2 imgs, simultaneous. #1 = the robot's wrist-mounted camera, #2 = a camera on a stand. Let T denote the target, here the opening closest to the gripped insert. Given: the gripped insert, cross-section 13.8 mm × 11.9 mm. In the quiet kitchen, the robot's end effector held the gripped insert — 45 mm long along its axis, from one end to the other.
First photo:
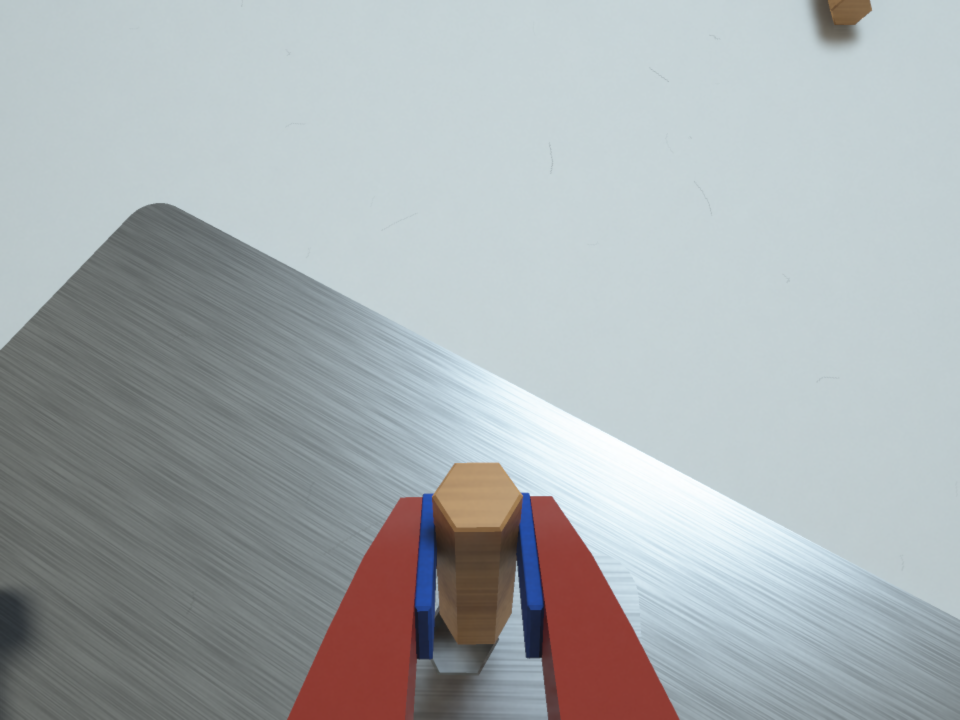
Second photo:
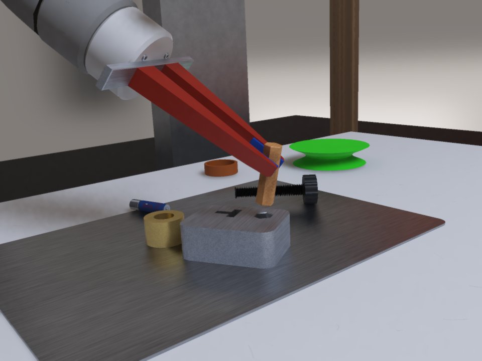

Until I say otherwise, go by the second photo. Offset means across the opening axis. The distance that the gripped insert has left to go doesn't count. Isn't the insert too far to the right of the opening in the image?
Yes

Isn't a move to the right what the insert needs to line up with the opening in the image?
No

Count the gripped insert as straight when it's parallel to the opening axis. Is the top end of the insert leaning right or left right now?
Right

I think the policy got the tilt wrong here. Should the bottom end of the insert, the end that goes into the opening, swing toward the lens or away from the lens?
toward

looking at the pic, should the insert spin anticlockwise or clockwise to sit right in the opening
clockwise

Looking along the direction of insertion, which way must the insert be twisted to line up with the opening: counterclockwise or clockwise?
clockwise

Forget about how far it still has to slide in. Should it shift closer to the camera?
No
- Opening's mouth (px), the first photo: (459, 638)
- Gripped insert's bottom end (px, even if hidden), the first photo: (475, 614)
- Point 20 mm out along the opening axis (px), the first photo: (456, 618)
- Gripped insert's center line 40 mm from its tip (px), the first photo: (477, 512)
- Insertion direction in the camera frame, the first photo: [0.02, 0.46, 0.89]
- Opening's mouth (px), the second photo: (263, 215)
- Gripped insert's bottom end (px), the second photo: (264, 203)
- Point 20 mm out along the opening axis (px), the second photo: (262, 190)
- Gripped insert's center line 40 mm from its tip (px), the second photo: (272, 151)
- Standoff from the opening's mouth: 11 mm
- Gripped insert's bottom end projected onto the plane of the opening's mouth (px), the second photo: (265, 216)
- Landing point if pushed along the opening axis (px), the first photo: (476, 625)

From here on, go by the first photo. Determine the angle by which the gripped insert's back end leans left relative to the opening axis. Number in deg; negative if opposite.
-1
